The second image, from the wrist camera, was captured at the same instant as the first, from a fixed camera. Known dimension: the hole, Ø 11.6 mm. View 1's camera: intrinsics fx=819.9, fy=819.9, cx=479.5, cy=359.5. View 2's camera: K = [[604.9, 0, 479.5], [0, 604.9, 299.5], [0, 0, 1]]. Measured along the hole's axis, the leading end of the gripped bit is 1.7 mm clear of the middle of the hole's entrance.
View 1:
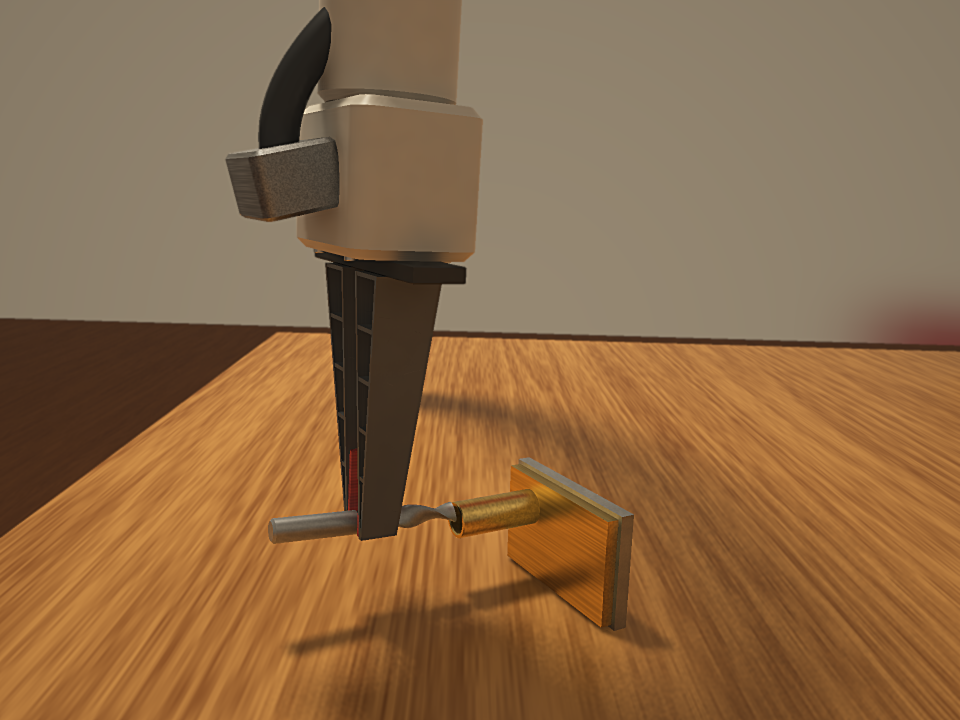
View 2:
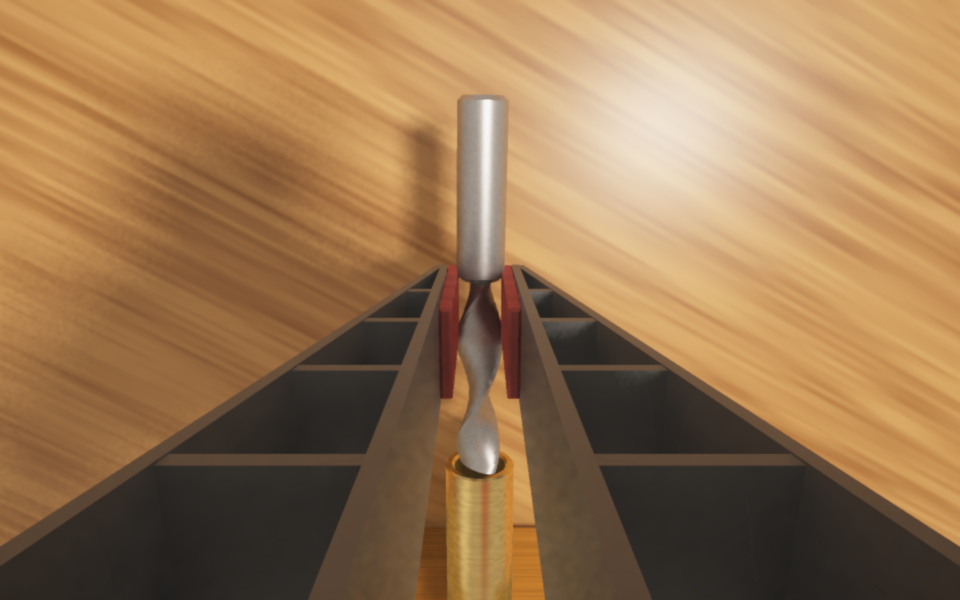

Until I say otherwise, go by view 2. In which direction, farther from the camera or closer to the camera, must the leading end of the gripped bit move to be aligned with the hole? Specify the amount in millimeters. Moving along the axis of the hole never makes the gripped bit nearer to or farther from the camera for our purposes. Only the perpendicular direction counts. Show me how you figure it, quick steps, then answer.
View 2: leading end at [477, 465], hole at [479, 462]
View 1: leading end at [452, 511], hole at [455, 520]
Let g be the gap along the axis, d the offset away from view 2's camera, and s the offset to the right in view 2
s ≈ -0.4 mm
In view 2 it looks -0.6 mm out along the axis: 0.88 g + 0.47 d = -0.6
In view 1 it looks -3.8 mm across the axis (down is positive): 0.9 d - 0.43 s = -3.8
Solving: g = 1.7 mm, d = -4.4 mm
Answer: Farther, 4.4 mm

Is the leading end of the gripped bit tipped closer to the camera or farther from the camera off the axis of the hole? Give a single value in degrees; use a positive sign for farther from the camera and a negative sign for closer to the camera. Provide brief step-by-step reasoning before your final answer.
If it were straight, the gripped bit would be seen about 61° from end-on
It's seen about 58° from end-on
Its tail end leans 61 - 58 = 3° closer to the camera, so its leading end points farther from the camera
Answer: 3

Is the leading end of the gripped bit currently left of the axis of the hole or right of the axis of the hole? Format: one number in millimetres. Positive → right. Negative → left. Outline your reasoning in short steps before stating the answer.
Leading end at [477, 465], hole at [479, 462]
Gap along the axis ≈ 1.7 mm
Pushed straight in, it lands at [477, 471]
Its miss has a component of 2.0 px left
Scale that way ≈ 4.43 px/mm
Offset = 2.0 / 4.43 = 0.5 mm
Answer: -0.5

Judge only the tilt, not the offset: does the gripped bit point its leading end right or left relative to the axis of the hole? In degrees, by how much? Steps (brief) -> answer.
Leading end at [477, 465]
50 mm back along its center line: [480, 242]
If it were straight, that would be at [477, 240]
The difference has a component of 3.4 px right
At about 5.0 px/mm, that's 3.4 / 5.0 = 0.7 mm
Its tail end leans asin(0.7 / 50) = 1° that way, so its leading end points left
Answer: Left, 1 deg
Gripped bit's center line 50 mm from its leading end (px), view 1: [340, 523]
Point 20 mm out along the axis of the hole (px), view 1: [412, 528]
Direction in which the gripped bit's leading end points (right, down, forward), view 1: [0.88, -0.01, 0.48]
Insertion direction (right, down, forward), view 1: [0.87, -0.07, 0.48]
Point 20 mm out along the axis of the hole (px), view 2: [479, 379]
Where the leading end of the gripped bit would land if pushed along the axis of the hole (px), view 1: [456, 510]
